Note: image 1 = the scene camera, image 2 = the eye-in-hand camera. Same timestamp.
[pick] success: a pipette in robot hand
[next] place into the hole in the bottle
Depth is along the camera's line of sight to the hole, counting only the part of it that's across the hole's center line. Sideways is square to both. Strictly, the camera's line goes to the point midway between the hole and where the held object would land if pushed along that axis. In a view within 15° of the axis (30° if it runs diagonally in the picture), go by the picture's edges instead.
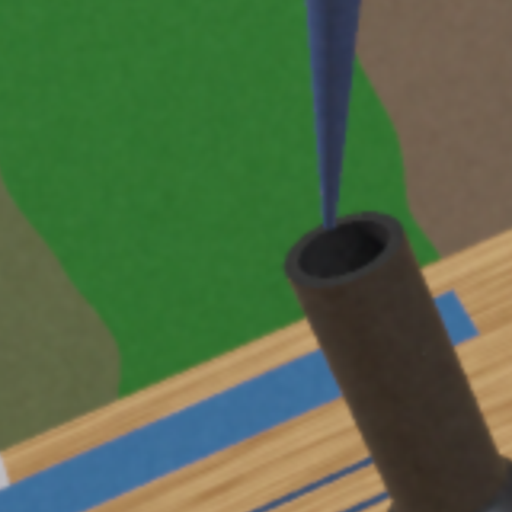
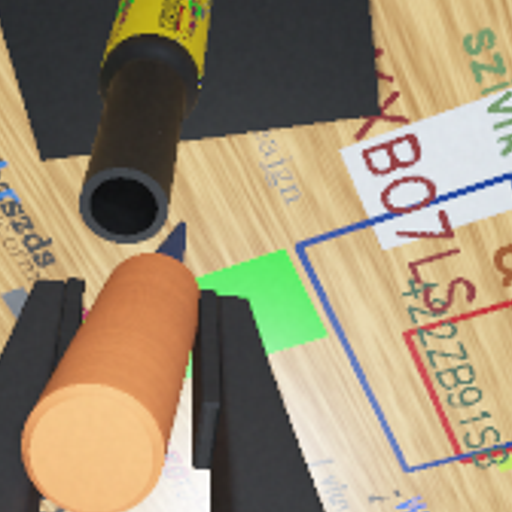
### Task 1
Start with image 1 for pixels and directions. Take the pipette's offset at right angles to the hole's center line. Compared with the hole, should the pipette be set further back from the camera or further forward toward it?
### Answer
Further back
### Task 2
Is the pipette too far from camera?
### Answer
No
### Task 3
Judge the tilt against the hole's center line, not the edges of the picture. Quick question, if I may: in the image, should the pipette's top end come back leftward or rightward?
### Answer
It should come back 19.4° leftward.
